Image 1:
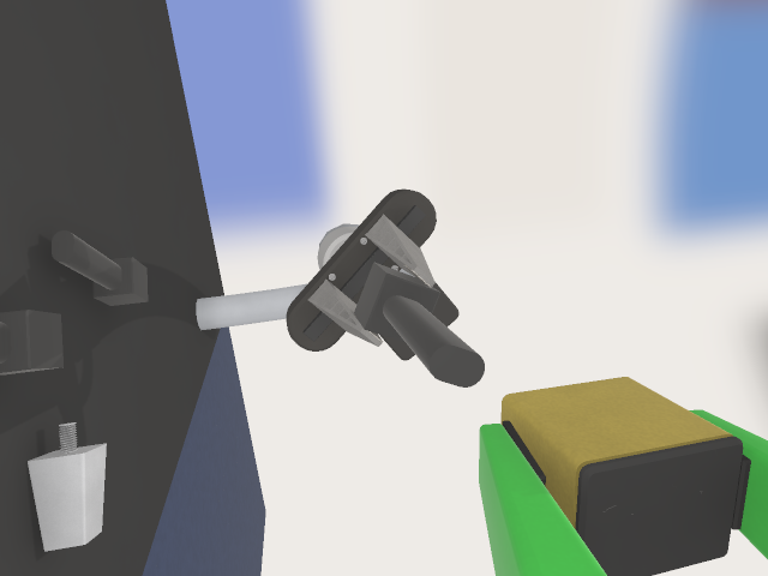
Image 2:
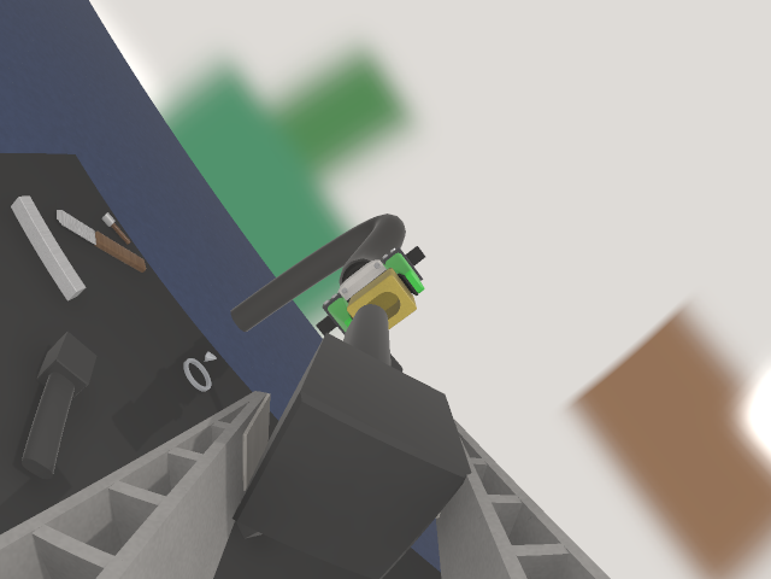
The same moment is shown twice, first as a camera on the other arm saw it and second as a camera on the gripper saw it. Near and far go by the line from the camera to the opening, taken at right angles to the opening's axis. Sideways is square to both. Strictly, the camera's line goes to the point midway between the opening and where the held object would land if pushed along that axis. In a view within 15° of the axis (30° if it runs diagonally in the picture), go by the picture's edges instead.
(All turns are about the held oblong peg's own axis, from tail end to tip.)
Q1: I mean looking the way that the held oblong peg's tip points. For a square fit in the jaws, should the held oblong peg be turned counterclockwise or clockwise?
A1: Counterclockwise

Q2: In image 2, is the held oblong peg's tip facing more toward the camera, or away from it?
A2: Away

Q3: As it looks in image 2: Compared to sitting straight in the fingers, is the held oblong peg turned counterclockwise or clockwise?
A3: Clockwise

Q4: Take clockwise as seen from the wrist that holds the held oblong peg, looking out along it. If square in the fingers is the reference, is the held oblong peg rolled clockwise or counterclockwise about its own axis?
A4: Clockwise

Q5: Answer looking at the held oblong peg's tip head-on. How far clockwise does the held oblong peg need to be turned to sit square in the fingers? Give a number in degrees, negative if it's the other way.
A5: 20.8
